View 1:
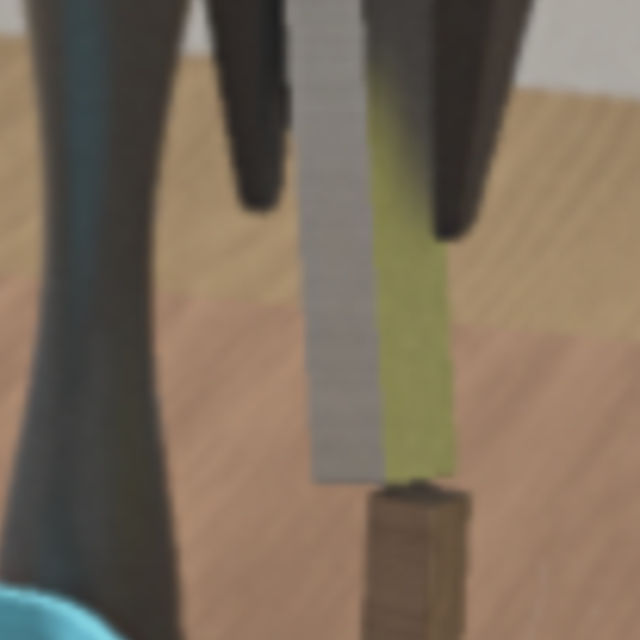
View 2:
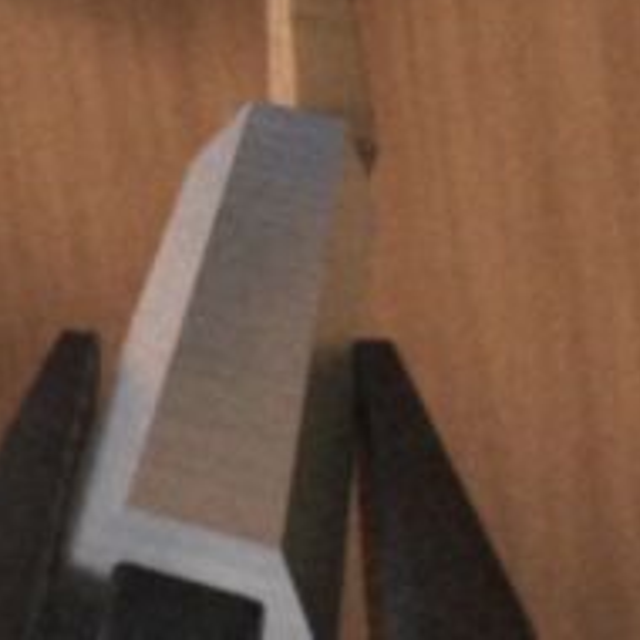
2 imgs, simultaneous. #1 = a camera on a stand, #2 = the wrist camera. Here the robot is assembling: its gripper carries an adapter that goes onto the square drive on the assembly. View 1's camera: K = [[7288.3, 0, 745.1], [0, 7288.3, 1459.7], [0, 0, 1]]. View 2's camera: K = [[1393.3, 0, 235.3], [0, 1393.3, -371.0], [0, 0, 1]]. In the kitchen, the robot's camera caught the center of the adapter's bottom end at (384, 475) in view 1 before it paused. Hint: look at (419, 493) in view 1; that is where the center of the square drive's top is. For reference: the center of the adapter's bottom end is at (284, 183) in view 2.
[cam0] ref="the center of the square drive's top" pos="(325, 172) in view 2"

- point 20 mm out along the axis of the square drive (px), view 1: (432, 247)
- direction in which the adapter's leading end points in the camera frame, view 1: [0.04, 0.96, 0.27]
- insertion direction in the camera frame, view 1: [-0.07, 0.92, 0.39]
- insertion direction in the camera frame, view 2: [0.01, -0.19, 0.98]
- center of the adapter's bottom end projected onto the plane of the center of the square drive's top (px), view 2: (283, 174)
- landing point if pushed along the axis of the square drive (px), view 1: (383, 488)
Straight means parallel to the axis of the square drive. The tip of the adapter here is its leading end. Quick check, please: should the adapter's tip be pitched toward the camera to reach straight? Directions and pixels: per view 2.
Yes
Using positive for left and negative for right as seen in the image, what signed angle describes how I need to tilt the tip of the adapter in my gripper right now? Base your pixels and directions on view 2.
7°
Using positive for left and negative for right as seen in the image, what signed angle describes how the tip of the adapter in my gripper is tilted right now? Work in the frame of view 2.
-7°
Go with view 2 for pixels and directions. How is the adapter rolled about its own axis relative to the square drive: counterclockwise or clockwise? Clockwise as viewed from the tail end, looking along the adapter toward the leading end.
counterclockwise
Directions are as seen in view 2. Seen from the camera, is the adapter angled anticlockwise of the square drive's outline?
Yes
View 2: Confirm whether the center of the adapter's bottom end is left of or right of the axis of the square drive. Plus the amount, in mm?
left, 3 mm
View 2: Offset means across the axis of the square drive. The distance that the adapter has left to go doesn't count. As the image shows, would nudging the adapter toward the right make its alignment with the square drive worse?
No
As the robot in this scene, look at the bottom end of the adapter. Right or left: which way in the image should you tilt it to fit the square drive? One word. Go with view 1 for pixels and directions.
left
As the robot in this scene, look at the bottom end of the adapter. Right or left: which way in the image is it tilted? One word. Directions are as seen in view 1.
right
